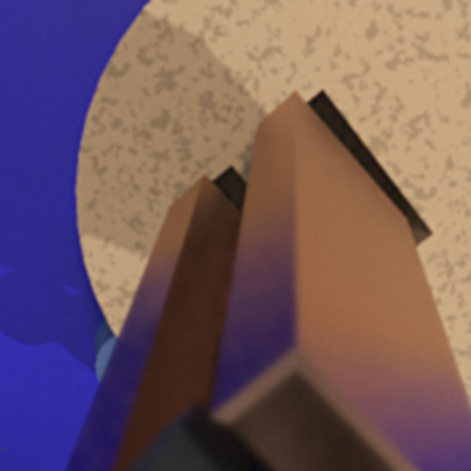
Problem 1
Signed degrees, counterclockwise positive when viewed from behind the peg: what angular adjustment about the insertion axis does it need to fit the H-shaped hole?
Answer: -3
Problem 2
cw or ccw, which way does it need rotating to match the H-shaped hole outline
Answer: cw
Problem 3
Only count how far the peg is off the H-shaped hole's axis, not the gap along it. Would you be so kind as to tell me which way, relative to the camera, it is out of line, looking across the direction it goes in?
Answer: Toward the camera
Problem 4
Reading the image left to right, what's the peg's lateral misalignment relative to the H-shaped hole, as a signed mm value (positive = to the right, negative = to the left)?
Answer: -3.6 mm
